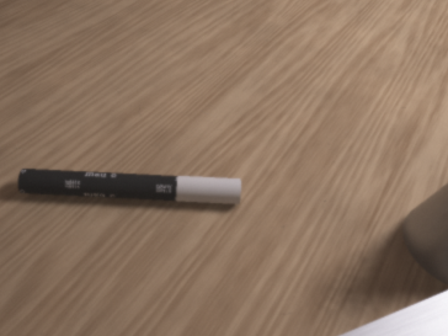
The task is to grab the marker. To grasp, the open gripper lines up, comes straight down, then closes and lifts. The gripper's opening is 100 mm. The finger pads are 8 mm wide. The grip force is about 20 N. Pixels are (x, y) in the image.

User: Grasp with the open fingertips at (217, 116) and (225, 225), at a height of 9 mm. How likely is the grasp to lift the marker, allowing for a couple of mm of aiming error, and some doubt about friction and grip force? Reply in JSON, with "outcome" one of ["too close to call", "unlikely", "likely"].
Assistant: {"outcome": "too close to call"}
